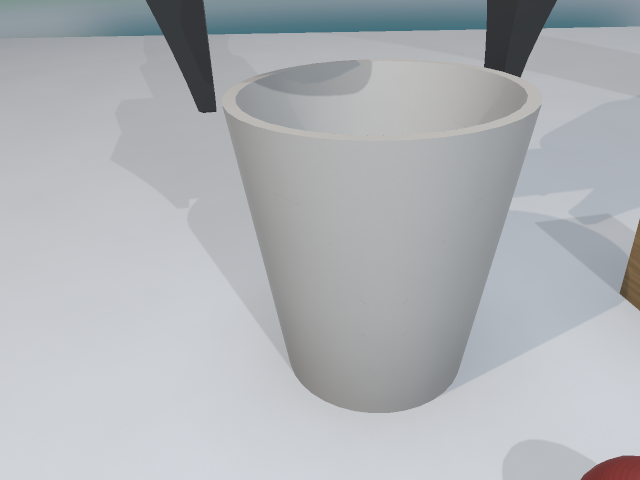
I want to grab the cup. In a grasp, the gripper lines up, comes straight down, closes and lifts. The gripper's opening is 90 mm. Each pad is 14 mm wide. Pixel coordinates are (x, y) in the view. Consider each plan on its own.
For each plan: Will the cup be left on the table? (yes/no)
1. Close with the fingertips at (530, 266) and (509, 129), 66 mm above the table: yes
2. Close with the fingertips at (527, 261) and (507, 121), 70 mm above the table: yes
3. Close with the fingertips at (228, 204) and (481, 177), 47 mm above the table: no
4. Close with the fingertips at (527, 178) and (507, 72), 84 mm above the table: yes
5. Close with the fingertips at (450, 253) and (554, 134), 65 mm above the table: yes
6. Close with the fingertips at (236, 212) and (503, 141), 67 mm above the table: no
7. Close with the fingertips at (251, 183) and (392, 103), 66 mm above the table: yes
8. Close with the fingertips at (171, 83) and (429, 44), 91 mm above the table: yes
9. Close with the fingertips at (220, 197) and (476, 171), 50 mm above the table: no
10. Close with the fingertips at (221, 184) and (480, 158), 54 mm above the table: no
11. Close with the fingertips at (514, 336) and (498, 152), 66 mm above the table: yes
